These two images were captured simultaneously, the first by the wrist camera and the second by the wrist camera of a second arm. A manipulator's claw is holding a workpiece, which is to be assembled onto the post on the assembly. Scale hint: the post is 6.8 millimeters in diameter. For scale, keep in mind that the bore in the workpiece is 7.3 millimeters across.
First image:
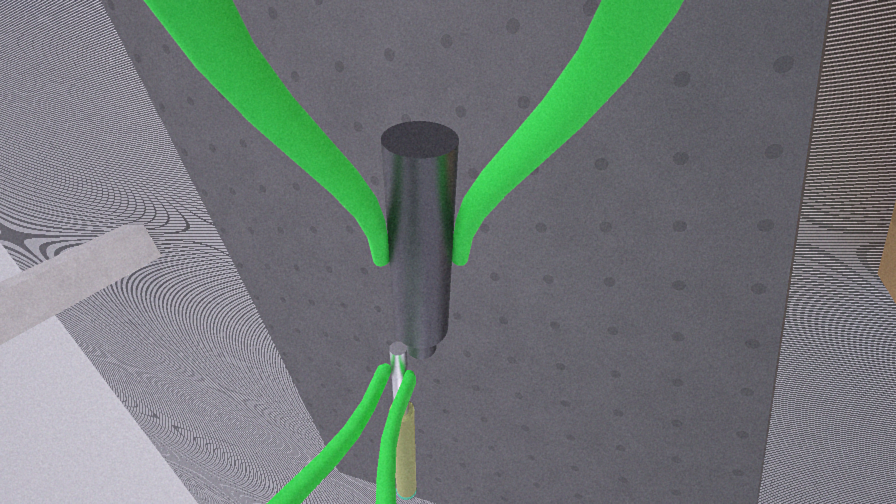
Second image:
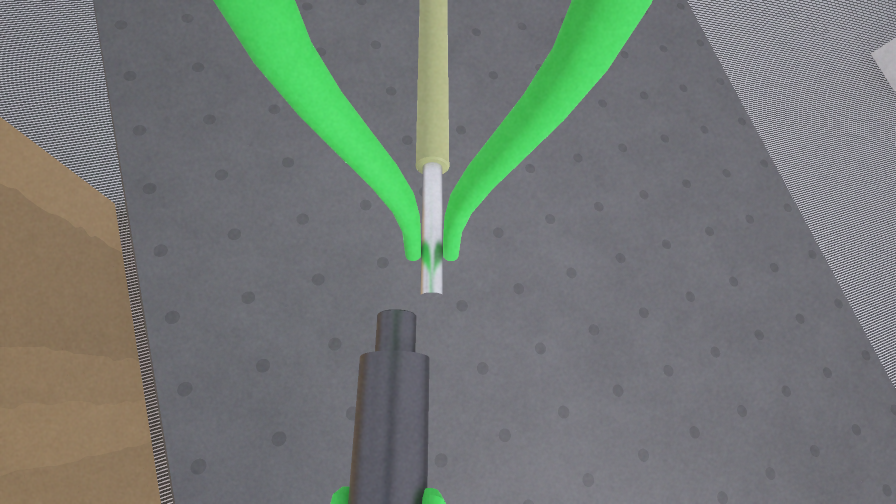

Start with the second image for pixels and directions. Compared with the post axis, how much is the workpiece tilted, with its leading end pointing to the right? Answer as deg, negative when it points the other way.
1
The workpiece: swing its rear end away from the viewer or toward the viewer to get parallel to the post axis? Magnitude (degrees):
away, 1 degree
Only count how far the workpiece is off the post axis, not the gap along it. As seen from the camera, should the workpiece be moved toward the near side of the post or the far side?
far
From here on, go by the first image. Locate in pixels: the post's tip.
(398, 348)
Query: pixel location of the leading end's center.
(421, 347)
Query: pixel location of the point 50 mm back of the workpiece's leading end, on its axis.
(420, 246)
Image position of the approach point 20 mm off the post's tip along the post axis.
(395, 314)
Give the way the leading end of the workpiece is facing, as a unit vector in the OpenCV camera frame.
[-0.04, 0.74, 0.67]
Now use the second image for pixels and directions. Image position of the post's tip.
(431, 295)
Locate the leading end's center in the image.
(397, 314)
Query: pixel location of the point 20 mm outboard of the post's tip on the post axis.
(431, 364)
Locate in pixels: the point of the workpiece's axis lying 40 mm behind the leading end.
(389, 468)
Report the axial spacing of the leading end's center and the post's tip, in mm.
6.2 mm
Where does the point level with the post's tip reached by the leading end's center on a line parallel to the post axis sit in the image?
(397, 294)
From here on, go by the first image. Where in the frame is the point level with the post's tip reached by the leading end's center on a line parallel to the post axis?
(421, 356)
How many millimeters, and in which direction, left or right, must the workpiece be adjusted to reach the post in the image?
8.9 mm, left
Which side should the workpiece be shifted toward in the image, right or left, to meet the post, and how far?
Left, 8.9 mm
